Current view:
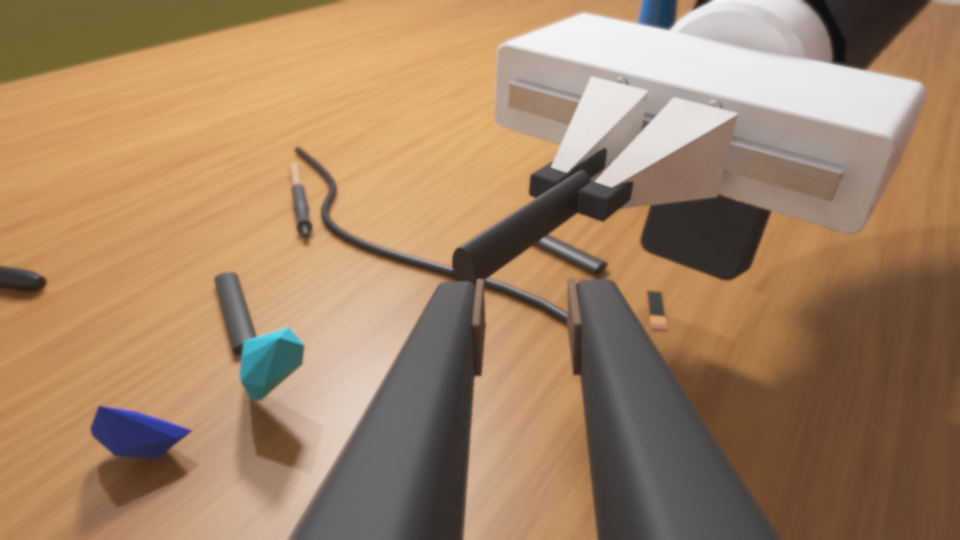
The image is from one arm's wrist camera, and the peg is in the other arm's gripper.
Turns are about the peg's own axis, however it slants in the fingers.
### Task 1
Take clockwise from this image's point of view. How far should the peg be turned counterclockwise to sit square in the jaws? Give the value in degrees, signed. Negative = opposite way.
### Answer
-12
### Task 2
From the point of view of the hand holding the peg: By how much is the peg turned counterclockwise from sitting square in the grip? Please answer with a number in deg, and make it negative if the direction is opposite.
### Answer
-12
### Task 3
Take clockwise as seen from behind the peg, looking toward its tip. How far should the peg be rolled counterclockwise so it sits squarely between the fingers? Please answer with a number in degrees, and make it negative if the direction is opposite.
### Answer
12
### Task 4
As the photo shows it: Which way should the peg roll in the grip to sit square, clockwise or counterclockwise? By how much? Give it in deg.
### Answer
12° clockwise
